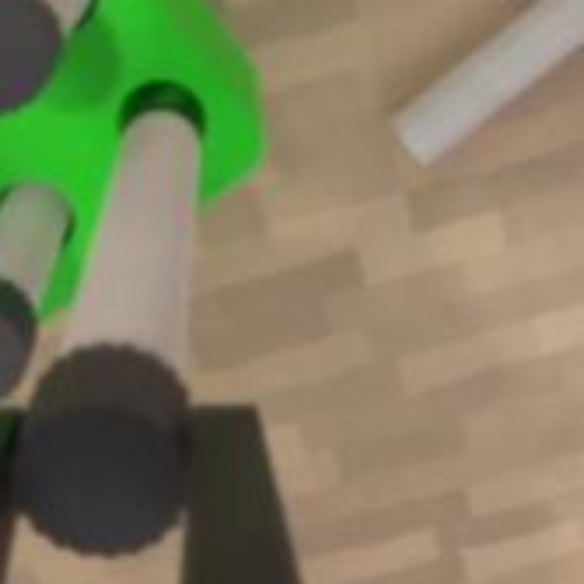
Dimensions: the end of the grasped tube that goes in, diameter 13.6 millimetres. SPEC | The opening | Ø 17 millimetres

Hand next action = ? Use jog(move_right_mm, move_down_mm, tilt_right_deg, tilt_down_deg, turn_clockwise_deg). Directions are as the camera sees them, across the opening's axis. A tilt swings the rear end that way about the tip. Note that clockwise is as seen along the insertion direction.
jog(-0.8, 0.0, 0, 0, 0)
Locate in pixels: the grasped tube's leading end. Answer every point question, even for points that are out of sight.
(160, 147)
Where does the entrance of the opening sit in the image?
(161, 122)
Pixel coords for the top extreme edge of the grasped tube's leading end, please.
(160, 114)
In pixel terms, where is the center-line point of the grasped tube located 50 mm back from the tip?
(142, 245)
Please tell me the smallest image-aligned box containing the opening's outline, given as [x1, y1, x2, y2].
[116, 79, 206, 165]
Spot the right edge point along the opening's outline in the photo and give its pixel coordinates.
(206, 122)
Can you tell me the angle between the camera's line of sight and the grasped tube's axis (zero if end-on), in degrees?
16.0 degrees
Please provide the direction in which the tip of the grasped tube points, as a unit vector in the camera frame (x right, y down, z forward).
[0.01, -0.52, 0.86]
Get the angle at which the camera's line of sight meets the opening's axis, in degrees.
14.9 degrees
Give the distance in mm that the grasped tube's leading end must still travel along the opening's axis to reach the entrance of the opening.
Hard to tell when looking along the axis: roughly 1 to 26 mm. A look from the side would help.
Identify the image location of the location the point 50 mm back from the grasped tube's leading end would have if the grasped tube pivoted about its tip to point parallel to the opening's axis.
(142, 245)
